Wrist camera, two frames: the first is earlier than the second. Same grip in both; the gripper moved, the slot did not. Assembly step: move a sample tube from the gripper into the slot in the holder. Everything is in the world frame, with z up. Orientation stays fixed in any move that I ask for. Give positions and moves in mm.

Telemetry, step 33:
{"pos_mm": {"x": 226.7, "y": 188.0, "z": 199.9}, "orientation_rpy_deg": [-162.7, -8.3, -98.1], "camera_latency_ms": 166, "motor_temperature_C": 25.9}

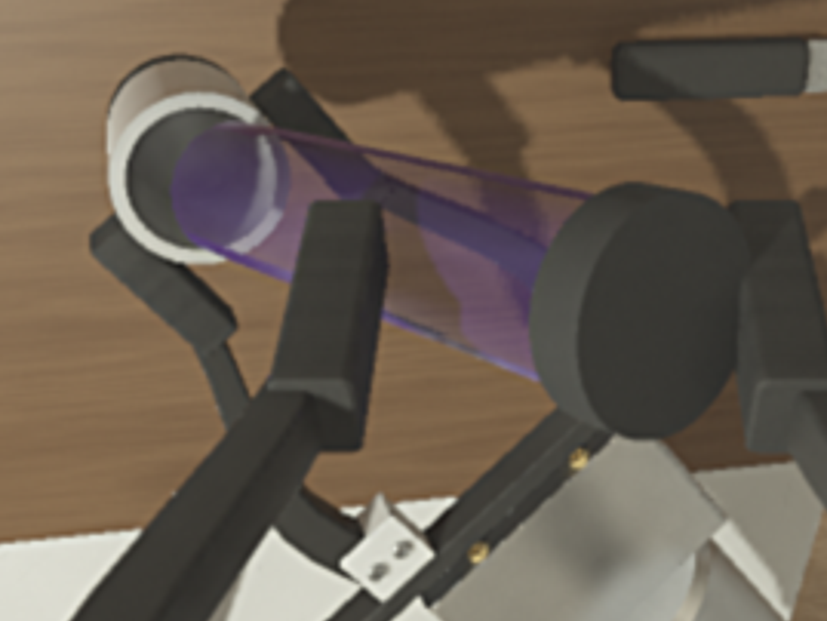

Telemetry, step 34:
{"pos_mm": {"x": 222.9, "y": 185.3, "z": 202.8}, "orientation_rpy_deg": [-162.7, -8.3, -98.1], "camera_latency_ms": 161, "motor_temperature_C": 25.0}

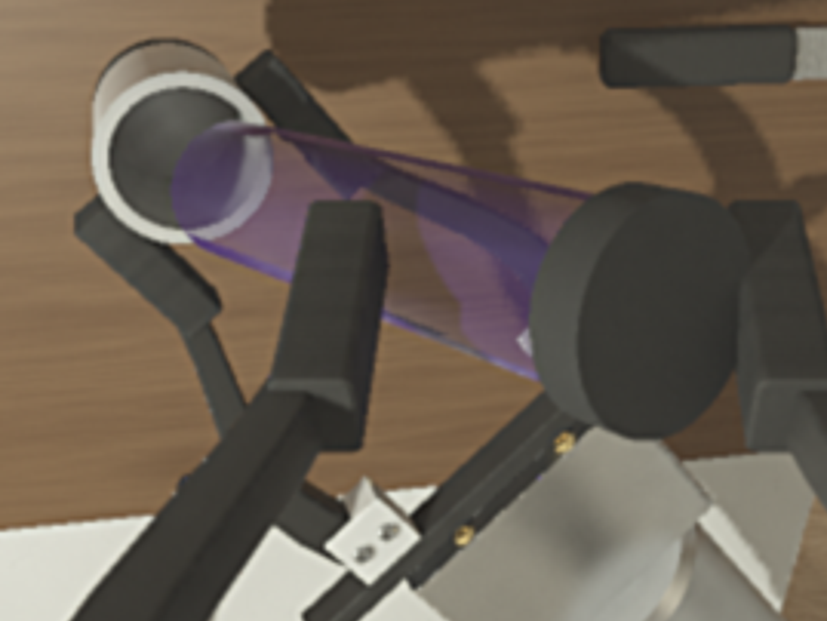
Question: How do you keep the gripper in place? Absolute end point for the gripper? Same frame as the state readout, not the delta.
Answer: {"x": 222.9, "y": 185.3, "z": 202.8}
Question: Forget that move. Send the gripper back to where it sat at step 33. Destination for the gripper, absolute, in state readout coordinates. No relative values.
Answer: {"x": 226.7, "y": 188.0, "z": 199.9}
